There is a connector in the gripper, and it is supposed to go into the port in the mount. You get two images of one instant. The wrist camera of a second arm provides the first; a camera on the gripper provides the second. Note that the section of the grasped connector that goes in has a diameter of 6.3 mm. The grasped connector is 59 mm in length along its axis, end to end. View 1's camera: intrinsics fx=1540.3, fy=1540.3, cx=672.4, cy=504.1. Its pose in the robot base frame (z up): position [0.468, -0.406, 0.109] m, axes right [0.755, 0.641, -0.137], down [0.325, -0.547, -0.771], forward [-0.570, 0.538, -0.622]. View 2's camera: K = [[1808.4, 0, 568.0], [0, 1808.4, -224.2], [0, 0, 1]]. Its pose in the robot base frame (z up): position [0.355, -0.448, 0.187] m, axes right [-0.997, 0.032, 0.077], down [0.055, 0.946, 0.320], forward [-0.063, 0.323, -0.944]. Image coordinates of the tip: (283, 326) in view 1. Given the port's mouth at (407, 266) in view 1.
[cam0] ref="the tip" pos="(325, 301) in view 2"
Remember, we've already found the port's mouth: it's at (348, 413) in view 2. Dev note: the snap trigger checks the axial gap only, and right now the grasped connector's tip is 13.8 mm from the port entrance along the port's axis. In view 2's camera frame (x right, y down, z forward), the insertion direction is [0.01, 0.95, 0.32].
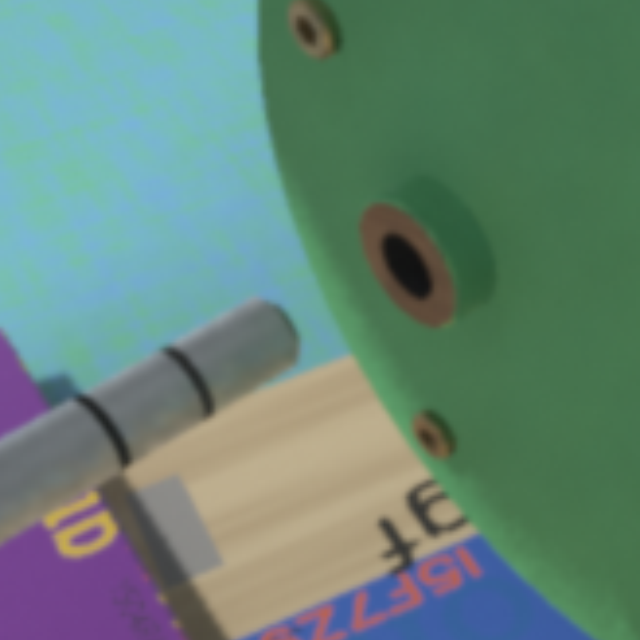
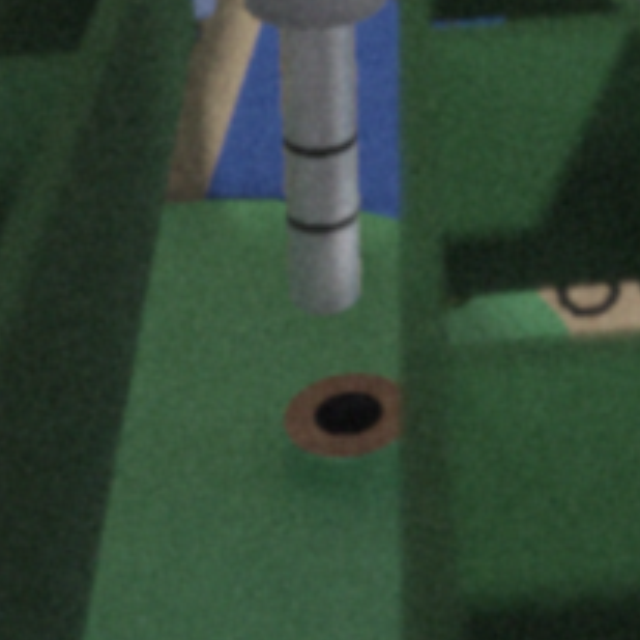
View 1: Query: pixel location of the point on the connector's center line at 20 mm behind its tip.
(64, 454)

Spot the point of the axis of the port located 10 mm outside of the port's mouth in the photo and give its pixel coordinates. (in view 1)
(317, 321)

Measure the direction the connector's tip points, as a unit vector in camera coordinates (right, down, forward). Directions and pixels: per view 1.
[0.68, -0.53, 0.51]

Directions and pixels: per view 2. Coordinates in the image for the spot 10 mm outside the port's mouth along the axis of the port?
(342, 322)

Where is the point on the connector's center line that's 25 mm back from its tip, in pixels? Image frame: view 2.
(317, 51)

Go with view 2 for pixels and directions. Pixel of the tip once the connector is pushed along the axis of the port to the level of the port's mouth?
(333, 429)

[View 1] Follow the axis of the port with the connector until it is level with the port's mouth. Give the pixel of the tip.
(411, 248)

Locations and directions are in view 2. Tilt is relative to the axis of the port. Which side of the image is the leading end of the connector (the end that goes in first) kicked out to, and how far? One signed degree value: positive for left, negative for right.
2°

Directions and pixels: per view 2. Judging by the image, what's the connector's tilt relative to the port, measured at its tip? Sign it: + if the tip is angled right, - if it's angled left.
-2°

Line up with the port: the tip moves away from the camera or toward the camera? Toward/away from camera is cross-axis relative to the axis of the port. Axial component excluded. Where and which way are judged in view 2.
away
